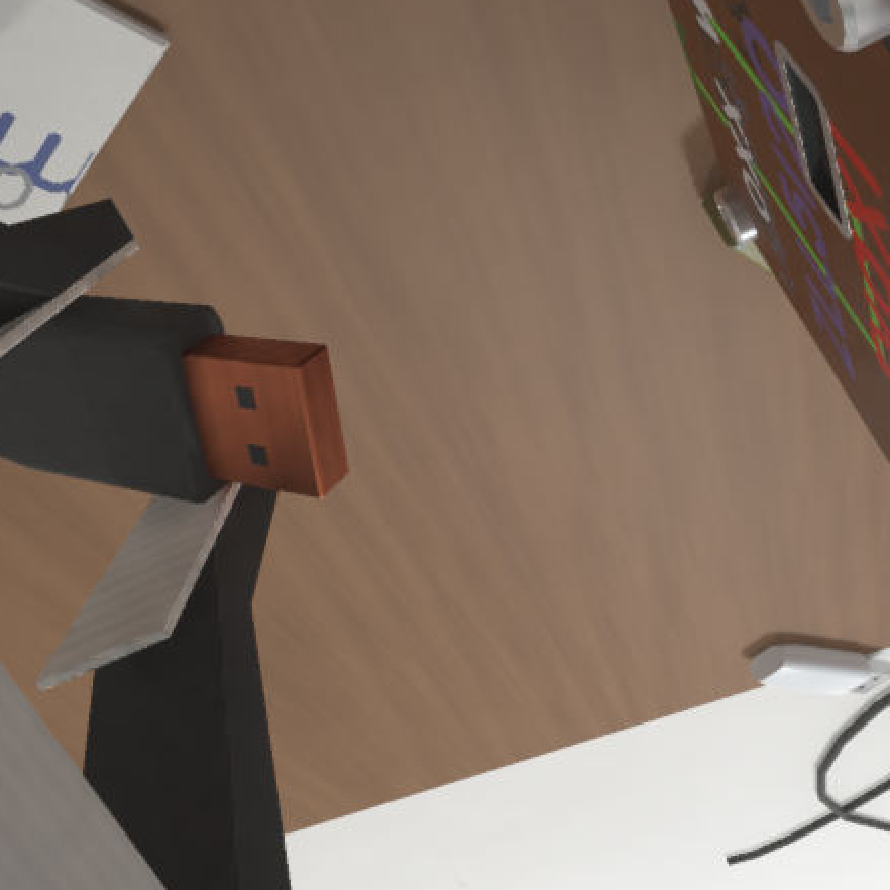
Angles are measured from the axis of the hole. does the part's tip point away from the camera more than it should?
no
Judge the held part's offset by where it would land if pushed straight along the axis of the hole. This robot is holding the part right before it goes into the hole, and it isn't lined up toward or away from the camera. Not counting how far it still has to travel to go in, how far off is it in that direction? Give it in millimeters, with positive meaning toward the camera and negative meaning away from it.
-3.4 mm
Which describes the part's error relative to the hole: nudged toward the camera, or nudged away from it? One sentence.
It's nudged away from the camera.
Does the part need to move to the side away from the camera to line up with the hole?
No
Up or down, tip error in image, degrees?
Down 27°
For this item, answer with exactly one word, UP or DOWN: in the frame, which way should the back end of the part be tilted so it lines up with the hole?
DOWN
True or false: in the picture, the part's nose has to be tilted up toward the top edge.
True
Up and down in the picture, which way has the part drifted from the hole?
Down
